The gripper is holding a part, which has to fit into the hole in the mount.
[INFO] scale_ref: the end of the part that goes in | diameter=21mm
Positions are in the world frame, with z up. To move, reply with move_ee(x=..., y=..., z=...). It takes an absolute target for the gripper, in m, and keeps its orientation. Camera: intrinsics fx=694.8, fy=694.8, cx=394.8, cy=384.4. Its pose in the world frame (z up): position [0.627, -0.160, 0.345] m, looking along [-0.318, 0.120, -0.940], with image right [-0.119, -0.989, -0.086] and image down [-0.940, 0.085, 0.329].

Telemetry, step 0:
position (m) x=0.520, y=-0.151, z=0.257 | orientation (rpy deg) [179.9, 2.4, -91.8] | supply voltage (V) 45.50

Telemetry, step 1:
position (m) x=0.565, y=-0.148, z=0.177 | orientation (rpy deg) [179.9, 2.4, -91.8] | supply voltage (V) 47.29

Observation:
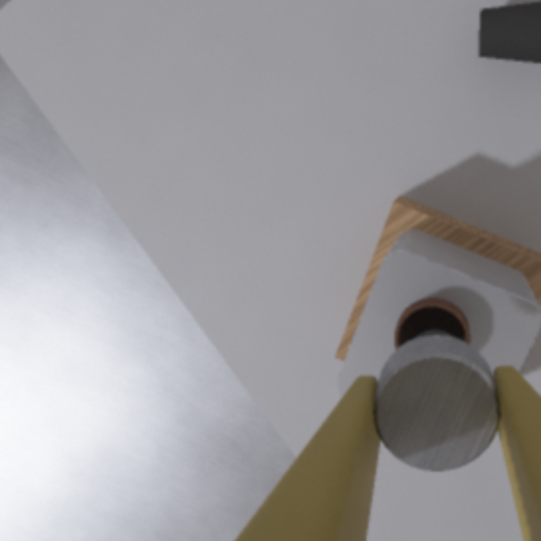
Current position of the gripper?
x=0.565, y=-0.148, z=0.177
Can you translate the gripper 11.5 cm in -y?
move_ee(x=0.565, y=-0.263, z=0.177)
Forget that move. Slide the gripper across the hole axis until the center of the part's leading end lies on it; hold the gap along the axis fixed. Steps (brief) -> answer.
Now at x=0.565, y=-0.148, z=0.177
Move by x=0.000, y=0.002, z=0.000
x: 0.565 + 0.000 = 0.565
y: -0.148 + 0.002 = -0.146
z: 0.177 + 0.000 = 0.177
=> move_ee(x=0.565, y=-0.146, z=0.177)
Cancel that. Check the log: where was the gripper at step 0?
x=0.520, y=-0.151, z=0.257
